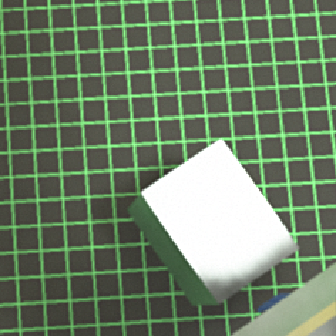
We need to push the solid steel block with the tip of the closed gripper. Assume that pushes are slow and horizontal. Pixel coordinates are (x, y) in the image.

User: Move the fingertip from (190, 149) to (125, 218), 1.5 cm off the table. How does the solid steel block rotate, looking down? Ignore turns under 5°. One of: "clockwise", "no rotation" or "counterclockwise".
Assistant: counterclockwise
